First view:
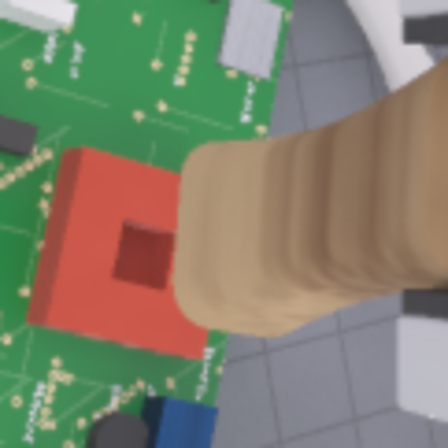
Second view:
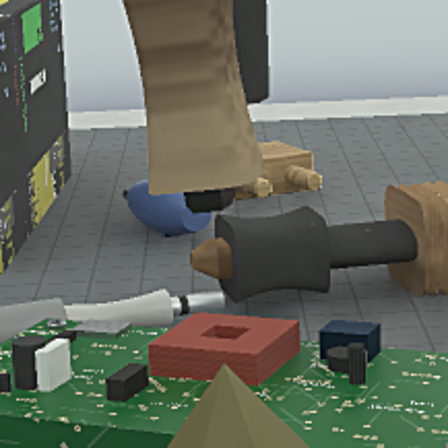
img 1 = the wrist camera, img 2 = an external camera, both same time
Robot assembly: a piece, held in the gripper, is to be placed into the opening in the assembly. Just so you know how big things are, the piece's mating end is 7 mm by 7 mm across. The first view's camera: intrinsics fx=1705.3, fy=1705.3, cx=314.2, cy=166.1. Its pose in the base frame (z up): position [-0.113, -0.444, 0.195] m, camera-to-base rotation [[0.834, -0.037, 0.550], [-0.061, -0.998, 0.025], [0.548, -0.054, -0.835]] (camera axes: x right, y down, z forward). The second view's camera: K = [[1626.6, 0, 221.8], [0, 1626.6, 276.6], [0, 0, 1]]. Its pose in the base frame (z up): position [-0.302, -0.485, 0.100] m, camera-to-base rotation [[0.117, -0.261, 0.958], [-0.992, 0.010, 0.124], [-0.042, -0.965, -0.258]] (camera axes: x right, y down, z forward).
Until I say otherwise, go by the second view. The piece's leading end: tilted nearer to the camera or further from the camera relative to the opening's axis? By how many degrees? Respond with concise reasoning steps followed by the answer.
If it were straight, the piece would be seen about 77° from end-on
It's seen about 80° from end-on
Its back end leans 80 - 77 = 3° further from the camera, so its leading end points nearer to the camera
Answer: 3 degrees nearer

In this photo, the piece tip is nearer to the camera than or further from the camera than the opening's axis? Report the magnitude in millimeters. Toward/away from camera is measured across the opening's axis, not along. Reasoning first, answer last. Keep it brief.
The second view: leading end at [212, 209], opening at [225, 332]
The first view: leading end at [219, 246], opening at [144, 255]
Let g be the gap along the axis, d the offset away from the second view's camera, and s the offset to the right in the second view
s ≈ -1.3 mm
In the second view it looks 22.0 mm out along the axis: 0.96 g + 0.29 d = 22.0
In the first view it looks 8.0 mm out along the axis: 0.46 g + 0.87 d + 0.15 s = 8.0
Solving: g = 23.9 mm, d = -3.2 mm
Answer: 3.2 mm nearer

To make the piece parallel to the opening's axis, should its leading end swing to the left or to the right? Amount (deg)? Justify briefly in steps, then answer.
Leading end at [212, 209]
30 mm back along its center line: [185, 41]
If it were straight, that would be at [204, 40]
The difference has a component of 19.9 px to the left
At about 5.76 px/mm, that's 19.9 / 5.76 = 3.5 mm
Its back end leans asin(3.5 / 30) = 7° that way, so its leading end points to the right
Answer: 7 degrees left

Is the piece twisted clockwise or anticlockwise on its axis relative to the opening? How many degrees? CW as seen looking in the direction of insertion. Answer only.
4 degrees anticlockwise
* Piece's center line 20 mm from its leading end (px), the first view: [325, 218]
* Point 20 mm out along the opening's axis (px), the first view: [229, 253]
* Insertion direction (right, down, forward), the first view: [-0.55, 0.05, 0.83]
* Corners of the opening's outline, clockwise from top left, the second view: [198, 336], [214, 325], [251, 328], [235, 339]
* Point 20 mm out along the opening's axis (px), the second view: [220, 226]
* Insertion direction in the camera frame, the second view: [0.04, 0.97, 0.26]
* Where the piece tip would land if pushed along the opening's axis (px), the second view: [218, 338]
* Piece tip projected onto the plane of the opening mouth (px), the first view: [117, 249]

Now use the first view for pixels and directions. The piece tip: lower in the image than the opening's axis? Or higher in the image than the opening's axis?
Higher
